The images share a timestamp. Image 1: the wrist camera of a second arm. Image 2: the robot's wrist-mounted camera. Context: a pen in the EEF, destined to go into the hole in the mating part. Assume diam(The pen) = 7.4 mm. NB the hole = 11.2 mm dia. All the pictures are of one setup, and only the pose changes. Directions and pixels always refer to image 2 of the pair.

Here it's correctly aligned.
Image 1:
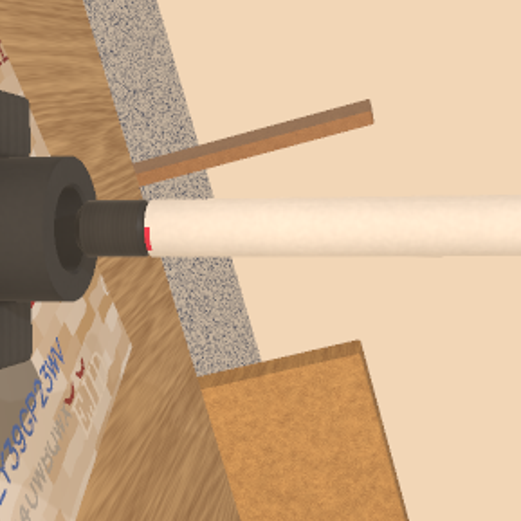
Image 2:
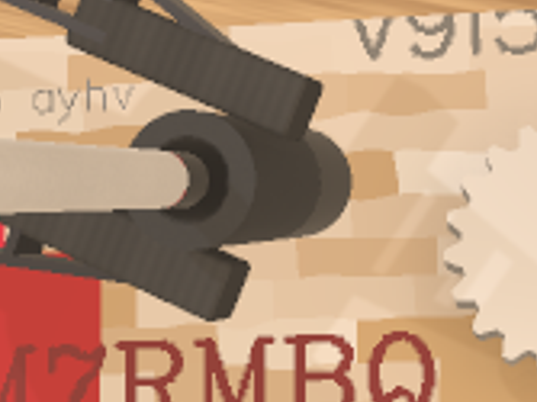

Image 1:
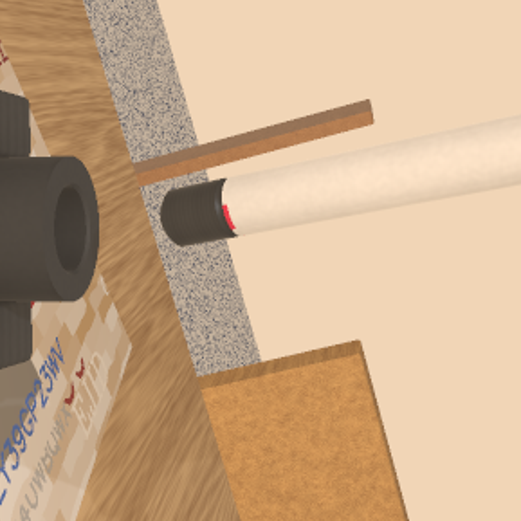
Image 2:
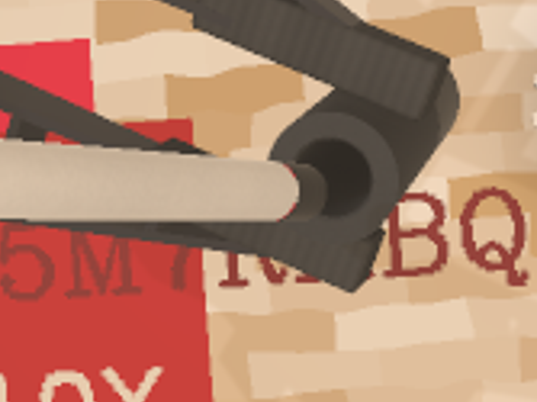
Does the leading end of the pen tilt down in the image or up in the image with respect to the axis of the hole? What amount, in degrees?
14.0° down
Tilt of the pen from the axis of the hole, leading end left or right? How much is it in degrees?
12.2° right
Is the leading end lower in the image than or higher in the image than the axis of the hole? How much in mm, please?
1.4 mm higher
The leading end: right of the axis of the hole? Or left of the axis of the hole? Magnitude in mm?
0.6 mm left

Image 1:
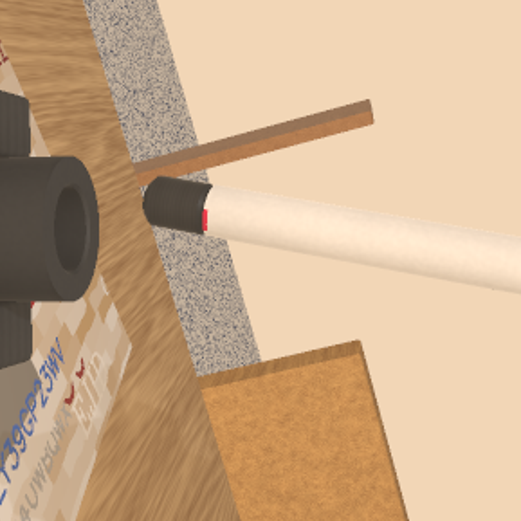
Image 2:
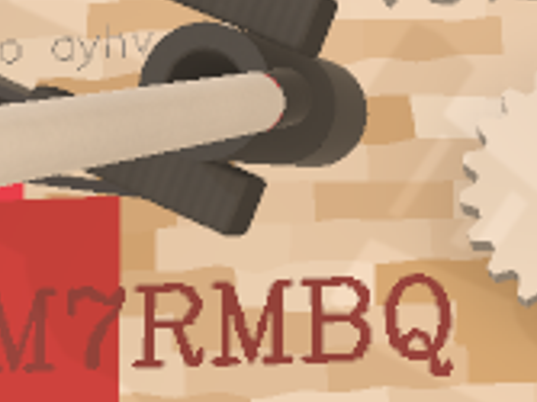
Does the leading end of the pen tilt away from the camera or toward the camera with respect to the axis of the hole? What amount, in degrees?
7.5° toward
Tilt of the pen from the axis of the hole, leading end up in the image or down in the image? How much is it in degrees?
9.1° up
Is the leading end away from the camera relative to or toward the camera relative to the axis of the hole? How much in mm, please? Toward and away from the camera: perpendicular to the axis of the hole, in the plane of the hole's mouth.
13.9 mm toward

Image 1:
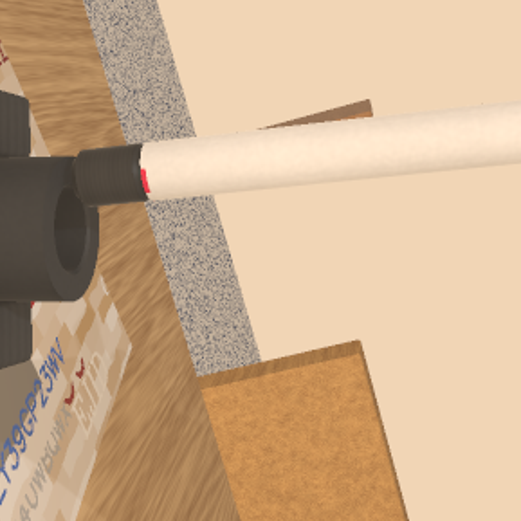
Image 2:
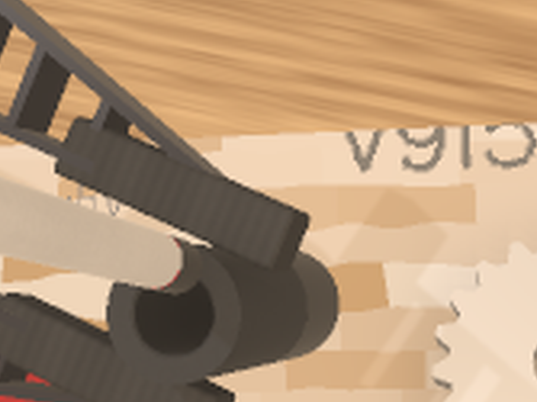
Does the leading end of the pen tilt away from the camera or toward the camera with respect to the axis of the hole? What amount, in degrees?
0.6° away
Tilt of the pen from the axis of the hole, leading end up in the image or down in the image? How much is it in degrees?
5.0° down
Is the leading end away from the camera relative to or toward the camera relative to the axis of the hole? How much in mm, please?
1.5 mm toward
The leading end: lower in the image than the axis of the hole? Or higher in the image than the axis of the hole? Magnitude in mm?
6.4 mm higher

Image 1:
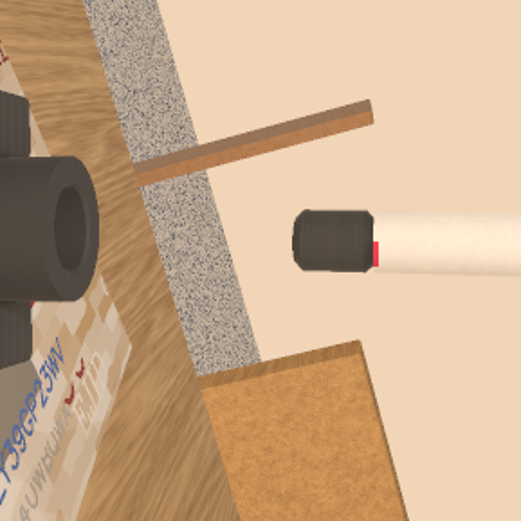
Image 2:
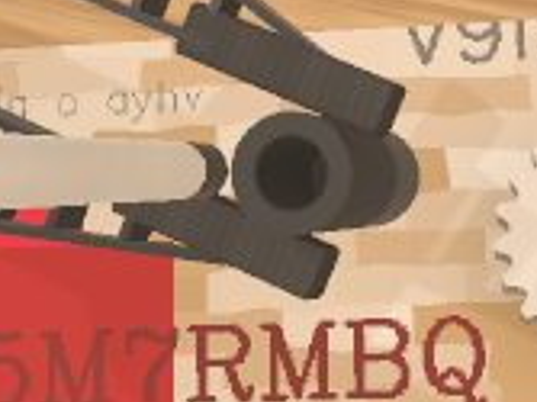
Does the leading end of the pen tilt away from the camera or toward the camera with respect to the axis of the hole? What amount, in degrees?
1.8° toward
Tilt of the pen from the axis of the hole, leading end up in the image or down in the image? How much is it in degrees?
0.9° up
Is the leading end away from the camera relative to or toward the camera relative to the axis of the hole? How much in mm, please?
4.2 mm away

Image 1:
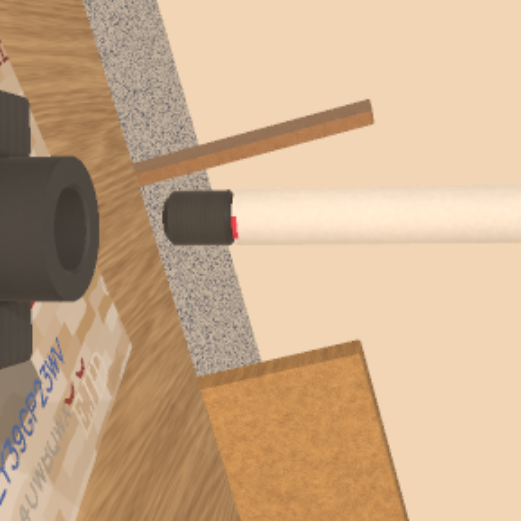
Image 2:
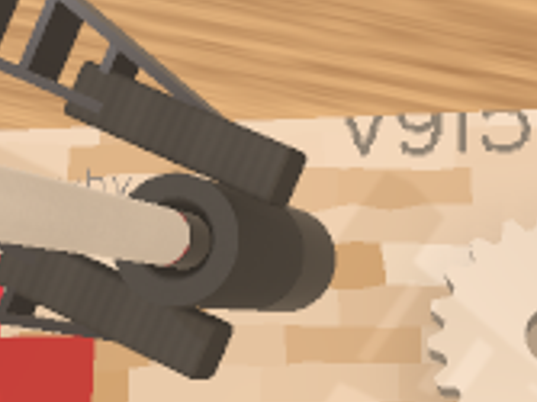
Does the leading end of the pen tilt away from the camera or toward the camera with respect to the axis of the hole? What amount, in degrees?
0.1° toward
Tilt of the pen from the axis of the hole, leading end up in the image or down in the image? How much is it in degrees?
0.2° down
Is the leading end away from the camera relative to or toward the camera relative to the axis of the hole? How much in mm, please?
5.7 mm toward
